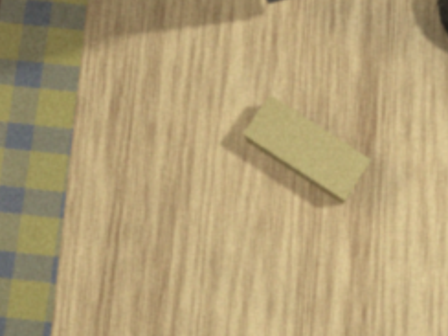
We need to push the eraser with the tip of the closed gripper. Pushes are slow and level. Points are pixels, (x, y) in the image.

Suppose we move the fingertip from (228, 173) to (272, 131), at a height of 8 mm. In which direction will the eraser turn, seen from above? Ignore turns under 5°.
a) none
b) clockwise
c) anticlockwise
b
